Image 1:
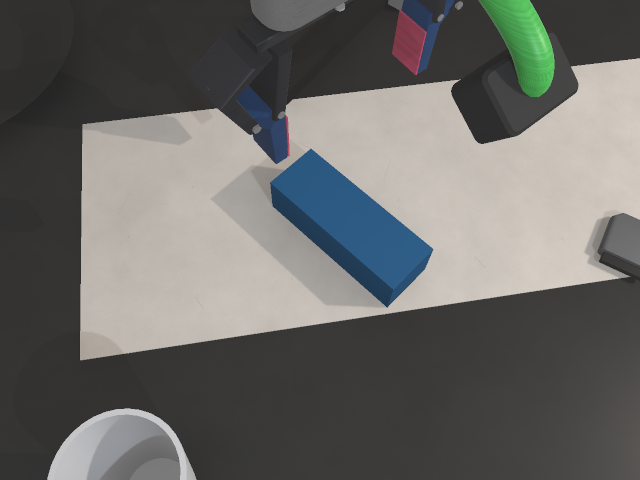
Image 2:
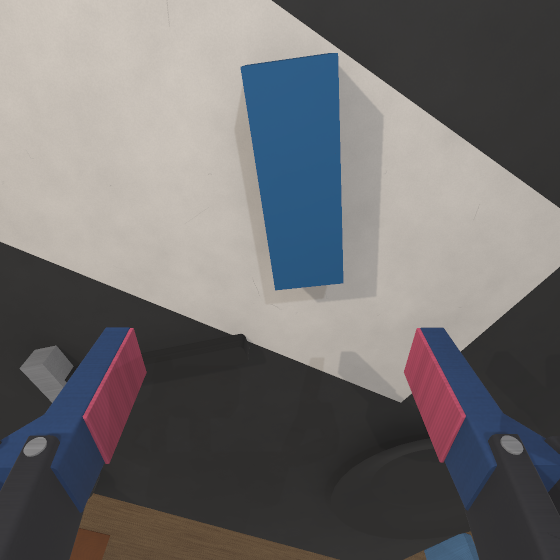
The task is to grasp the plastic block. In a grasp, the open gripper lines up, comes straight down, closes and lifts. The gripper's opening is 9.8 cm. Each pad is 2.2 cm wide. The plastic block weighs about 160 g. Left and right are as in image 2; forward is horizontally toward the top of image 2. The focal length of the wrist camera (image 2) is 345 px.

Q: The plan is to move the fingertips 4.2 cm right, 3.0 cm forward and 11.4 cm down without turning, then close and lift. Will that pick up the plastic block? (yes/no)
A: no
